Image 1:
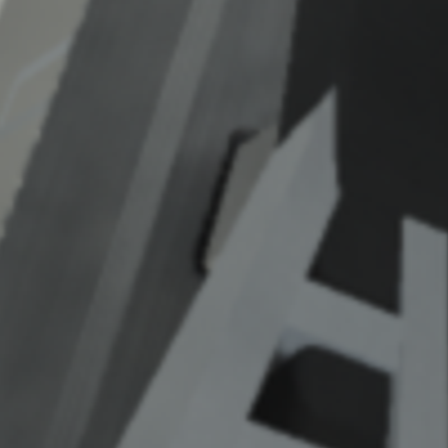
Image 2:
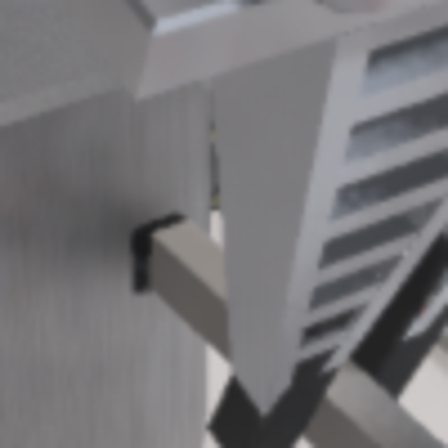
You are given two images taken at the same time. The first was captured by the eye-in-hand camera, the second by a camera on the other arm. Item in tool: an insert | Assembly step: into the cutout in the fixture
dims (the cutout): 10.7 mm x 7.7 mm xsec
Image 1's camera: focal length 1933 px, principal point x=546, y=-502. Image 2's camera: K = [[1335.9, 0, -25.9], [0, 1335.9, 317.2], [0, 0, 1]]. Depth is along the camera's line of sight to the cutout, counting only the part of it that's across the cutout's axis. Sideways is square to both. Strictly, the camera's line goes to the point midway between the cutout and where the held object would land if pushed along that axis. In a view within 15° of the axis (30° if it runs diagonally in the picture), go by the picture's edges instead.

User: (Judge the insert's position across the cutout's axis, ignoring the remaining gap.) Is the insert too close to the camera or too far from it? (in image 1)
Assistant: Too close
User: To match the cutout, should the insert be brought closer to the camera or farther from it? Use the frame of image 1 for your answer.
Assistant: Farther
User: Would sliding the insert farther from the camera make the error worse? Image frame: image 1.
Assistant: No
